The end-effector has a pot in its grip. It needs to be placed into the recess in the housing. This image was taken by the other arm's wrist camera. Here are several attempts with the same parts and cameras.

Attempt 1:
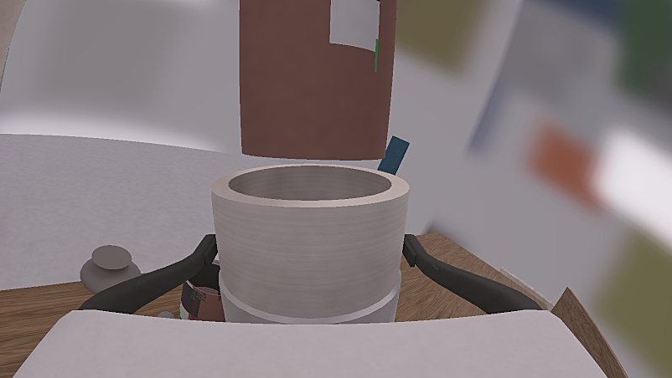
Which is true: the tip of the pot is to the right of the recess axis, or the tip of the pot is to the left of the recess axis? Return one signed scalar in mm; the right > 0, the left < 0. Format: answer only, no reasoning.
1.3

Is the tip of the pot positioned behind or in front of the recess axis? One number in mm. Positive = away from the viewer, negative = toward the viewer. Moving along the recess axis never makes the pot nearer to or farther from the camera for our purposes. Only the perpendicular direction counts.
0.7

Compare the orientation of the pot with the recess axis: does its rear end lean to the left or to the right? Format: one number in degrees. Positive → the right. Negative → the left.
2

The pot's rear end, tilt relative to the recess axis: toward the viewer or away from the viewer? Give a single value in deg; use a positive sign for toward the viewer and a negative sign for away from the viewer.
-2

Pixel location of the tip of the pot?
[313, 151]

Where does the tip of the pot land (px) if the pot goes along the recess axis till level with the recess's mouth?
[313, 178]

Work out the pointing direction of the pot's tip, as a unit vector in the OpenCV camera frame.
[-0.03, 0.93, 0.38]

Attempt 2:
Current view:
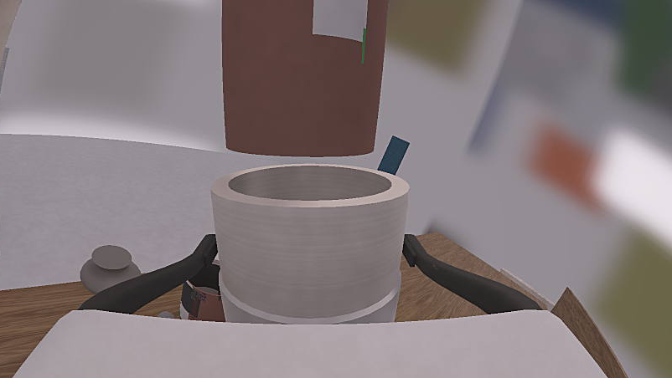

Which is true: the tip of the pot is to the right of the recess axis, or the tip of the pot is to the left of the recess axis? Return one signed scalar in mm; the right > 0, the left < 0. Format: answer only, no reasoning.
-3.6

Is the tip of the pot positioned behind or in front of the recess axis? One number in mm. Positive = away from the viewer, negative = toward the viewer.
-2.1

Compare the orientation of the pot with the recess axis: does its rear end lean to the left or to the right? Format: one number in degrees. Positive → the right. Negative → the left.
2

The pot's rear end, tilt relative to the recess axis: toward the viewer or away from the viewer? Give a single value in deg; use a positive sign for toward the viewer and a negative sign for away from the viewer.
2

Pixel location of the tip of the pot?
[300, 144]

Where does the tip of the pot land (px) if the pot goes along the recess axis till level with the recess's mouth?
[300, 179]

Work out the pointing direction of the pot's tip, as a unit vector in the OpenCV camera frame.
[-0.03, 0.90, 0.44]
